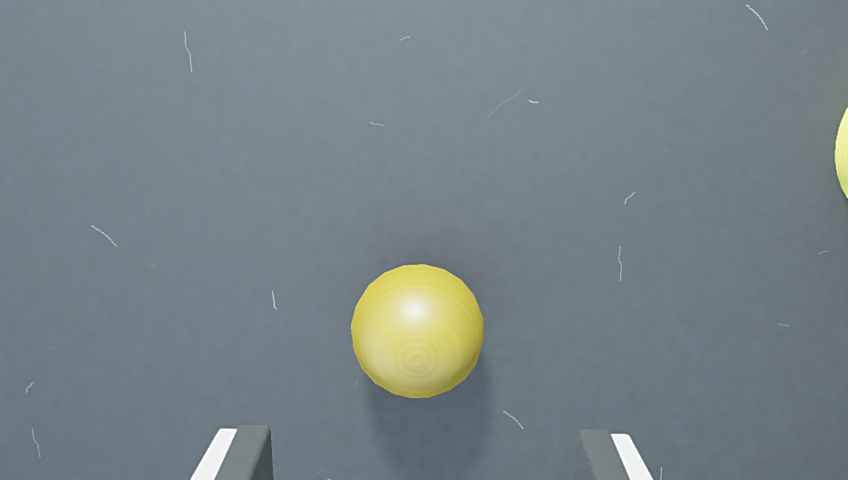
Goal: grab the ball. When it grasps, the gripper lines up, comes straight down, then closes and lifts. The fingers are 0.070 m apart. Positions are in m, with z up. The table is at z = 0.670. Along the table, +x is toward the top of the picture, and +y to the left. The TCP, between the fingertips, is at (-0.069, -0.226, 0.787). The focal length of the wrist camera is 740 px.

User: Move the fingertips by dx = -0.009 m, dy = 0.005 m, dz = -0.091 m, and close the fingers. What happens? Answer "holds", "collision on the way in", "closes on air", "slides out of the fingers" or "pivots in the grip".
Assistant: holds
